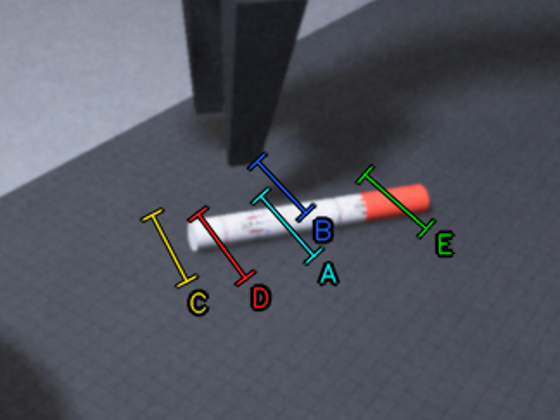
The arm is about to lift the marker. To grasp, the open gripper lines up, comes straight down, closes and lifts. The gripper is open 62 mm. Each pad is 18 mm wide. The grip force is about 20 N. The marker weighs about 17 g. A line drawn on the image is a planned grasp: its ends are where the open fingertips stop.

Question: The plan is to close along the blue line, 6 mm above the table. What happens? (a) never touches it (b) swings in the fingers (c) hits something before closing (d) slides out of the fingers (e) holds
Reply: c
